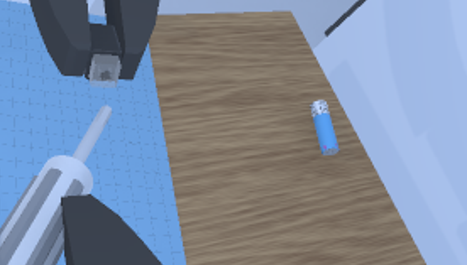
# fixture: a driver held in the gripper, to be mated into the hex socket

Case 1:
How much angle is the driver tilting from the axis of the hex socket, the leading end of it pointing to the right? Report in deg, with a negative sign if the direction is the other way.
23.6
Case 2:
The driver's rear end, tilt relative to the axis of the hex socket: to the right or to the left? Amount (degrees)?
23.6 degrees left
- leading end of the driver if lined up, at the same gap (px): (114, 109)
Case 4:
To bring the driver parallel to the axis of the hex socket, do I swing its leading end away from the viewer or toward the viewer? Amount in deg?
11.2 degrees toward
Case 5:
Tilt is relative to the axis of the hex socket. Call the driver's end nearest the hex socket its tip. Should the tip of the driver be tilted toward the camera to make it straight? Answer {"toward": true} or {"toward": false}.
{"toward": true}
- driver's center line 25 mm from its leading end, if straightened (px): (119, 163)
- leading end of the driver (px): (106, 109)
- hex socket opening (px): (105, 76)
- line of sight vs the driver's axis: 36.1 degrees
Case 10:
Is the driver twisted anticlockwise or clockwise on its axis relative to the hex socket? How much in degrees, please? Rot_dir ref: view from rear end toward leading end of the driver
Hard to tell from this view: somewhere between 5.0 degrees clockwise and 38.0 degrees anticlockwise. A closer look or another angle would help.
